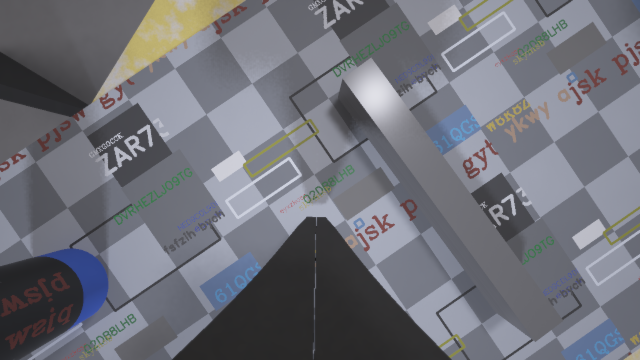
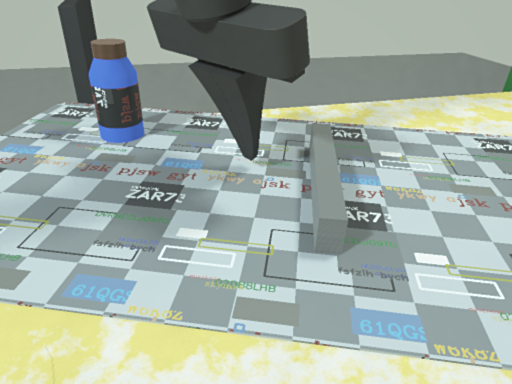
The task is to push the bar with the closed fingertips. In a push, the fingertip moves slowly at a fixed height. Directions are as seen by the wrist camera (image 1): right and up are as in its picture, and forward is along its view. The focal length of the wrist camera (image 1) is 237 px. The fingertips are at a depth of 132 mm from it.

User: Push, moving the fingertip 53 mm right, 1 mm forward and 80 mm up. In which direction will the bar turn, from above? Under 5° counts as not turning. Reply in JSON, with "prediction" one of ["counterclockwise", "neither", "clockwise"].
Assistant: {"prediction": "clockwise"}
